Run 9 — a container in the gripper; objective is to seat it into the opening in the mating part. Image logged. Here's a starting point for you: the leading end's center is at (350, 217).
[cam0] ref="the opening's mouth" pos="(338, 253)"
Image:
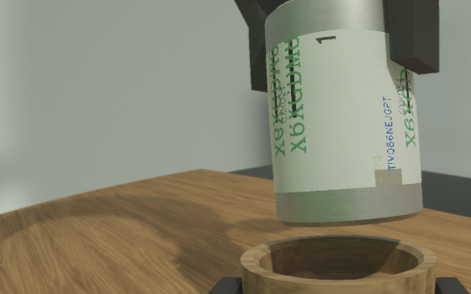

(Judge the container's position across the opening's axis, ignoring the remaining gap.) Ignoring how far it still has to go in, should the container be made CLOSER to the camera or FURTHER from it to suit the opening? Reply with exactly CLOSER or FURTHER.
CLOSER

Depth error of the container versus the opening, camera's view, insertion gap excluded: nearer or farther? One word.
farther

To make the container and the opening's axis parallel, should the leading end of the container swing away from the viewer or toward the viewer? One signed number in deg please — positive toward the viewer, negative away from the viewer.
-3

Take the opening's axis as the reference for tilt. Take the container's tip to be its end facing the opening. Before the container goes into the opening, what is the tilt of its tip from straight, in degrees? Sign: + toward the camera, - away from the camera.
+3°

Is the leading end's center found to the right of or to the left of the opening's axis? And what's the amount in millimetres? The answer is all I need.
4 mm right

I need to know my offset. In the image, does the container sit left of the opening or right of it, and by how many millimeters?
Right of it, 4 mm
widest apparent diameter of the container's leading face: 135 px
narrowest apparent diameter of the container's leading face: 14 px
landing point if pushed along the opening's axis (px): (350, 245)
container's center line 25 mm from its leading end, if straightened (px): (350, 154)
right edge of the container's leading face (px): (416, 213)

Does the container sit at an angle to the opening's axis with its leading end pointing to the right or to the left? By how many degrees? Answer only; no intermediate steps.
4 degrees right

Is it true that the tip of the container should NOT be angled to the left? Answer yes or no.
no
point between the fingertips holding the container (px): (339, 78)
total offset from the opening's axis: 15 mm
